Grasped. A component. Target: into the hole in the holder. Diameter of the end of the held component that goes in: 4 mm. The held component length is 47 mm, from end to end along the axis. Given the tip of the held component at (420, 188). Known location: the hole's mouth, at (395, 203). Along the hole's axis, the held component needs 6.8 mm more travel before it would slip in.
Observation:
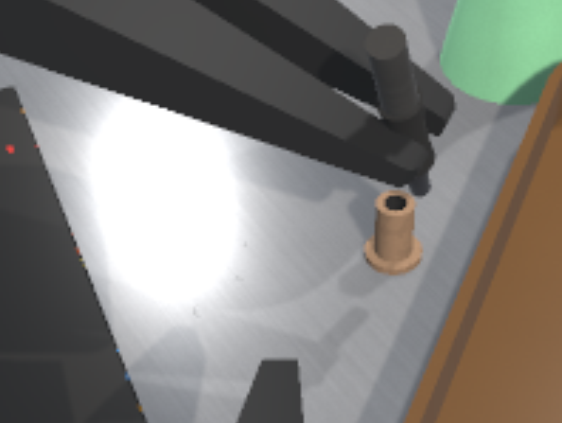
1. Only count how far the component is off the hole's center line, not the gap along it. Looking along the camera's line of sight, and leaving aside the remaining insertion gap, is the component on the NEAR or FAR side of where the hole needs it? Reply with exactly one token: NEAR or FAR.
NEAR

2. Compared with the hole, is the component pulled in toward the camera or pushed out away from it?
Pulled in

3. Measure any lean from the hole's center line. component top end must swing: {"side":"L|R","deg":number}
{"side":"R","deg":8}

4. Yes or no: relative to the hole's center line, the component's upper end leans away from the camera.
No

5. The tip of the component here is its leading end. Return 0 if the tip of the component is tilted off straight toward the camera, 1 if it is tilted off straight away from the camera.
1
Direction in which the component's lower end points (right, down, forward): [0.22, 0.33, 0.92]
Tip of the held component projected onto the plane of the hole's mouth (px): (418, 215)
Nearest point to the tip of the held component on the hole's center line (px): (396, 175)
